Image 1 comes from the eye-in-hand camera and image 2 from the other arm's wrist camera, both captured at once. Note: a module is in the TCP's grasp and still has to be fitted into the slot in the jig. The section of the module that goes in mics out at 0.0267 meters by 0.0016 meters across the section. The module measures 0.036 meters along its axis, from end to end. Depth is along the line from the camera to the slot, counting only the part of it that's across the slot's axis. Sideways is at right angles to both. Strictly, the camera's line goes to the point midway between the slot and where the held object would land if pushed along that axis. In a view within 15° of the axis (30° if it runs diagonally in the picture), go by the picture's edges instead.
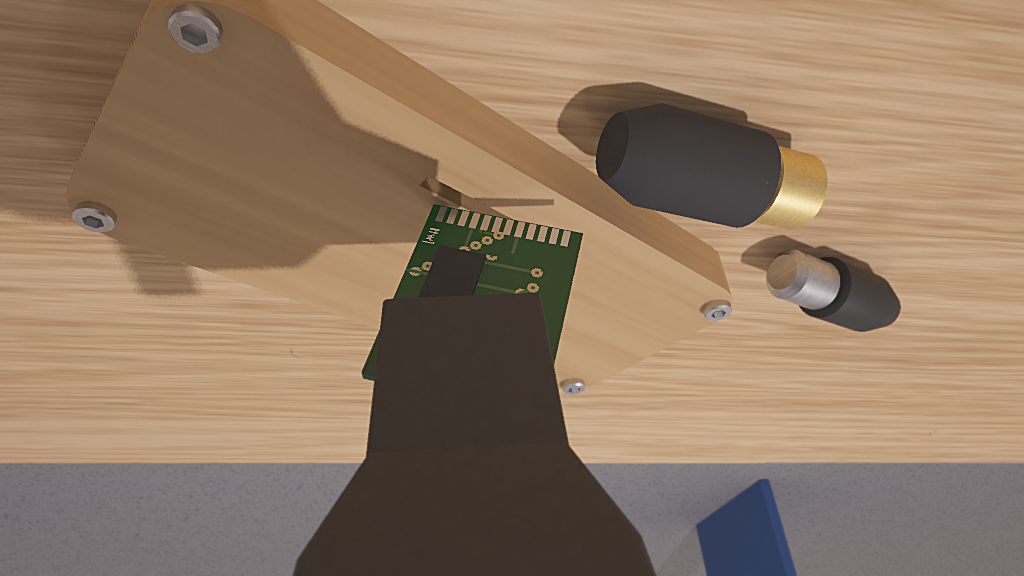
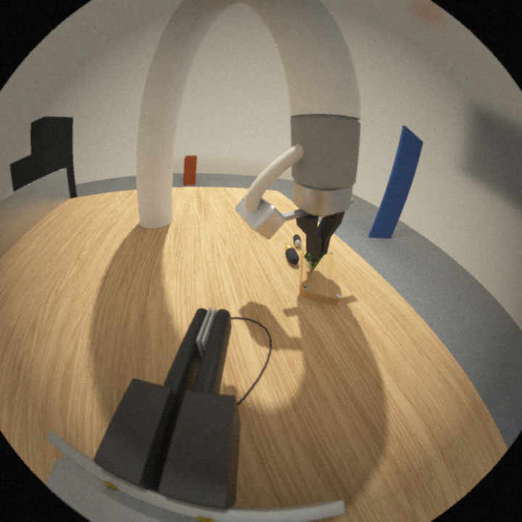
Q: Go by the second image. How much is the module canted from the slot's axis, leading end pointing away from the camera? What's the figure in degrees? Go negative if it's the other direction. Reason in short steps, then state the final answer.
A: If it were straight, the module would be seen about 59° from end-on
It's seen about 46° from end-on
Its tail end leans 59 - 46 = 13° nearer to the camera, so its leading end points further from the camera
Answer: +13
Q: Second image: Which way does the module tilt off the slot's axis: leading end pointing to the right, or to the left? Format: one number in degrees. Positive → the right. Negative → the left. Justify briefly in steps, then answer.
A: Leading end at (308, 263)
10 mm back along its center line: (311, 259)
If it were straight, that would be at (310, 258)
The difference has a component of 1.2 px to the right
At about 0.68 px/mm, that's 1.2 / 0.68 = 1.8 mm
Its tail end leans asin(1.8 / 10) = 10° that way, so its leading end points to the left
Answer: -10
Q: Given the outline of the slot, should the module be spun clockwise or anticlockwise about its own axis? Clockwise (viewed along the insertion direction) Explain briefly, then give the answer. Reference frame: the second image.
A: Across its leading end, its midline runs from (304, 256) to (312, 270)
Matched to the slot, that would run from (309, 257) to (307, 270)
So it's rolled about 39° anticlockwise
Answer: Clockwise
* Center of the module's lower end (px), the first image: (507, 220)
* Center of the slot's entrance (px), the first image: (488, 214)
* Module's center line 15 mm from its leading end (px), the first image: (486, 285)
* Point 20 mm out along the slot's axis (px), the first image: (493, 307)
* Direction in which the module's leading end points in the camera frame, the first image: [0.22, -0.75, 0.62]
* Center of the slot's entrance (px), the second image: (310, 266)
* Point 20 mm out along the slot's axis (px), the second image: (314, 255)
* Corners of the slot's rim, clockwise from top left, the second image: (309, 261), (311, 262), (311, 272), (309, 271)
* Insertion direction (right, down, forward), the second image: [-0.16, 0.82, 0.55]
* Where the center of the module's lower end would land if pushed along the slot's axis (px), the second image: (307, 265)
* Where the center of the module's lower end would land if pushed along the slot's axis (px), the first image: (506, 203)
